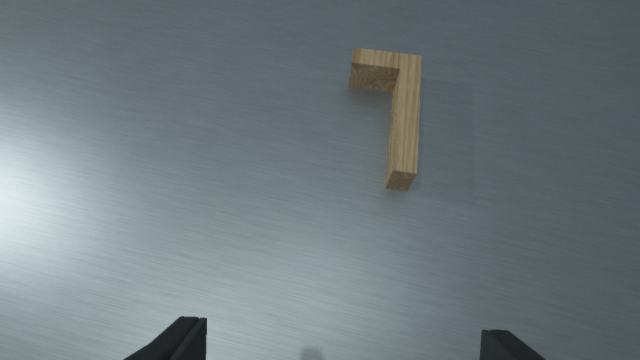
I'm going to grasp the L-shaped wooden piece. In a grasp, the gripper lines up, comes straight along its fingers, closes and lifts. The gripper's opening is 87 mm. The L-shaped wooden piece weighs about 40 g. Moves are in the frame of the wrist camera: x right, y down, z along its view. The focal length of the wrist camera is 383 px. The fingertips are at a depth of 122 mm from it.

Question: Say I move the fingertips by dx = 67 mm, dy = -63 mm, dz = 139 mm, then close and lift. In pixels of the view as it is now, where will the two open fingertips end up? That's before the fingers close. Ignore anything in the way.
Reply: (364, 163) and (491, 168)

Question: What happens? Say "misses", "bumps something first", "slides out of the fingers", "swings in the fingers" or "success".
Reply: success

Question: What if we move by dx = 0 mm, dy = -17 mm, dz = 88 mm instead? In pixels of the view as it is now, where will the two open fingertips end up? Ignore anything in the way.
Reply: (254, 243) and (412, 250)

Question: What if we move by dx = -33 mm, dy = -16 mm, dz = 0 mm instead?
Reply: (102, 291) and (375, 303)

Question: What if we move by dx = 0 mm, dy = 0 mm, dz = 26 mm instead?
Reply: (227, 313) and (451, 323)

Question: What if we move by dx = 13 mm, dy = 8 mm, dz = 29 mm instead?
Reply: (261, 331) and (481, 340)

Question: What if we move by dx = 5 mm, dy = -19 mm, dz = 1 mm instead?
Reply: (222, 282) and (493, 294)

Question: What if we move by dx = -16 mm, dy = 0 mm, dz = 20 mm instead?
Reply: (178, 320) and (412, 330)

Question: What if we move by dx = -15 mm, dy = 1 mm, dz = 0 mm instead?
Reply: (161, 344) and (433, 356)
